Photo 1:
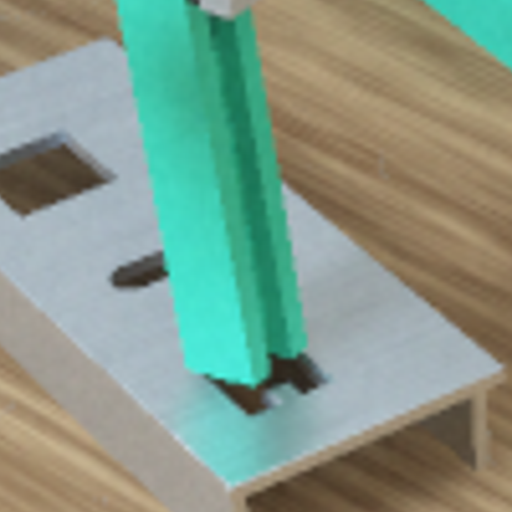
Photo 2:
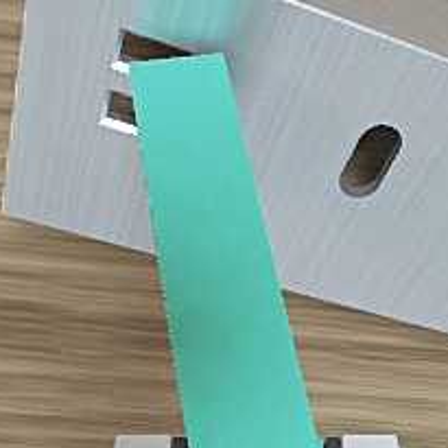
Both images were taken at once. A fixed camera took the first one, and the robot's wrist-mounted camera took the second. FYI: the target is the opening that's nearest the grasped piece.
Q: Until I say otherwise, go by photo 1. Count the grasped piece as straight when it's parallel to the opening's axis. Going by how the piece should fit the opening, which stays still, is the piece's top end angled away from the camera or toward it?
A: The top end is angled 9 degrees away from the camera.
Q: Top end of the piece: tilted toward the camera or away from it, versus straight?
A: Away
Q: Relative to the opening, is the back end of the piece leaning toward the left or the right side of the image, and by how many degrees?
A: Toward the left side, 5 degrees
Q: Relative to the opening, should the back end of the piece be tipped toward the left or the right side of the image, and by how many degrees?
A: Toward the right side, 5 degrees
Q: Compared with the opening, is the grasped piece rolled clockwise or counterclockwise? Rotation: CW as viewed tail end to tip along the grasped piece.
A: counterclockwise
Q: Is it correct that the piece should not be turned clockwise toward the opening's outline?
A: No
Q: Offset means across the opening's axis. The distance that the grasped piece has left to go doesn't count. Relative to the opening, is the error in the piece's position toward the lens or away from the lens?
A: Away from the lens
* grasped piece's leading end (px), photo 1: [248, 362]
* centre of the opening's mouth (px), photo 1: [265, 374]
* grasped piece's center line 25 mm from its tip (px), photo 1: [226, 240]
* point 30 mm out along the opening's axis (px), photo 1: [254, 239]
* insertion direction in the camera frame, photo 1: [0.03, 0.74, 0.67]
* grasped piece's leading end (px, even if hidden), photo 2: [178, 97]
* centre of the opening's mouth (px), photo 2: [160, 94]
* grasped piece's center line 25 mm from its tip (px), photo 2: [198, 197]
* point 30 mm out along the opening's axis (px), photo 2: [150, 207]
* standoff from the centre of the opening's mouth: 1.8 mm
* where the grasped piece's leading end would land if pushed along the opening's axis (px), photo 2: [179, 91]
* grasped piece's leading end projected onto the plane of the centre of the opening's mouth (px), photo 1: [248, 370]
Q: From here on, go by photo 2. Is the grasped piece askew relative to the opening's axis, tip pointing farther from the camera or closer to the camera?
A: closer
